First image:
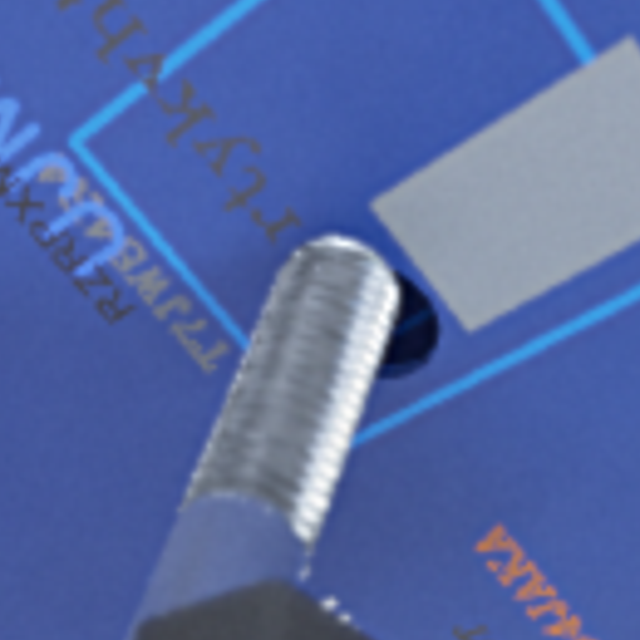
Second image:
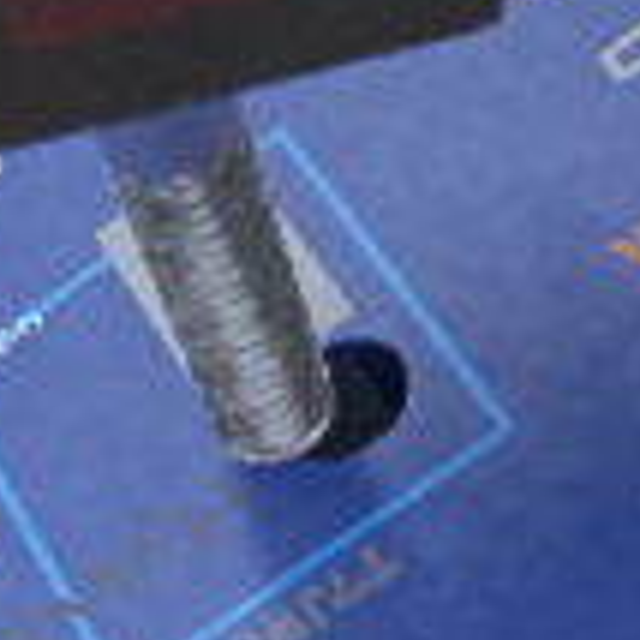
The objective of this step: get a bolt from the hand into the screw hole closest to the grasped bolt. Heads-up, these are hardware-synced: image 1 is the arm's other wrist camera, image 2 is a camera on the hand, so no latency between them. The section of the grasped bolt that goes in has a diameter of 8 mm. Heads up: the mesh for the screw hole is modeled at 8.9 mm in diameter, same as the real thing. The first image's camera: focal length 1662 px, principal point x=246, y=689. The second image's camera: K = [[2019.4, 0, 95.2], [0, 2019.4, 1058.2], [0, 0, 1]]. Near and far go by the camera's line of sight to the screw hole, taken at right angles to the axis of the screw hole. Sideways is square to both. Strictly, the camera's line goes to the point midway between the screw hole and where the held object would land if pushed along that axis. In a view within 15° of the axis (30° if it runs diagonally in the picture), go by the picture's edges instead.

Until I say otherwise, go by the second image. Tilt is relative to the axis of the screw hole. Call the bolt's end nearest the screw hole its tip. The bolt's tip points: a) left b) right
a
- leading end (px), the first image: x=341, y=285
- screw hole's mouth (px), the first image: x=375, y=323
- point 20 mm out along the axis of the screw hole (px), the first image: x=283, y=507
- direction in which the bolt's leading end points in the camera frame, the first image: [0.27, -0.76, 0.59]
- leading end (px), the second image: x=275, y=413
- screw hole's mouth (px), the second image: x=341, y=398
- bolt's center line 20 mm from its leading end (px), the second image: x=188, y=178
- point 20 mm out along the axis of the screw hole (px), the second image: x=229, y=177
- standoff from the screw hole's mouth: 1 mm
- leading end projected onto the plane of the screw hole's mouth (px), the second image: x=283, y=427
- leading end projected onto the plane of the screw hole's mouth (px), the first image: x=347, y=273
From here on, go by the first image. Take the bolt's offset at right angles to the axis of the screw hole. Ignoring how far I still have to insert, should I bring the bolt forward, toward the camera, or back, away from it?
I should bring it back.
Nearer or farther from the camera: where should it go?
farther
